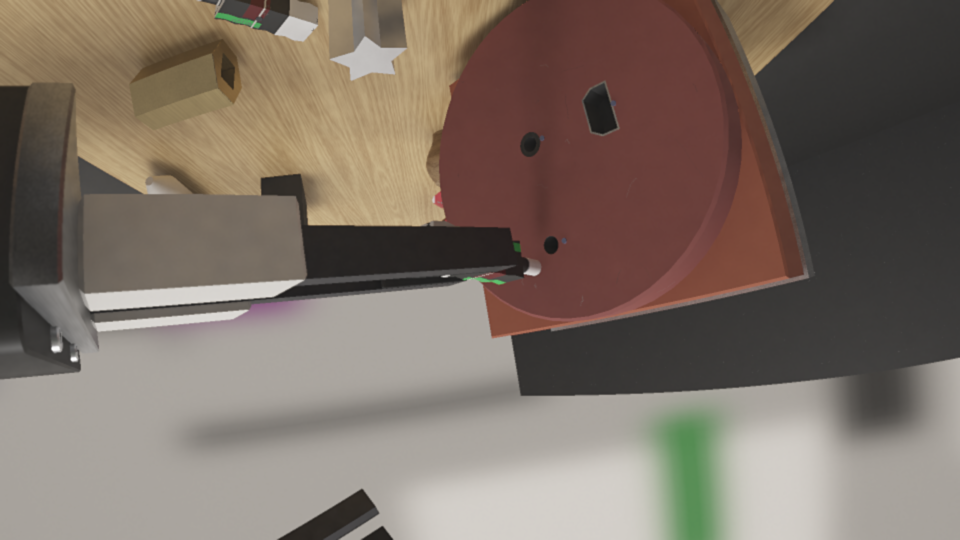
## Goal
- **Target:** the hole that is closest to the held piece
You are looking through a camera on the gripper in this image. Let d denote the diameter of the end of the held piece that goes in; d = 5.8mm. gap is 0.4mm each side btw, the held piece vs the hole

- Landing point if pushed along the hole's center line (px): (541, 267)
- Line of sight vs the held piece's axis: 34°
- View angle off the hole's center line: 37°
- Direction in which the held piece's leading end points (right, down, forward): [0.65, 0.11, 0.75]

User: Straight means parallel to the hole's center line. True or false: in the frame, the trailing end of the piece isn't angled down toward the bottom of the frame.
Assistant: True

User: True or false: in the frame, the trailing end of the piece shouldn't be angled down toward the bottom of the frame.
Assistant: False
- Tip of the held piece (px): (534, 267)
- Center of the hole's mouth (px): (551, 245)

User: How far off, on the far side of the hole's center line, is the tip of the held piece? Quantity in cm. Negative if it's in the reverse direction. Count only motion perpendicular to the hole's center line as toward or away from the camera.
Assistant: +0.4
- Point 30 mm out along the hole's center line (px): (495, 242)
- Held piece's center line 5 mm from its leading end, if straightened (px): (526, 267)
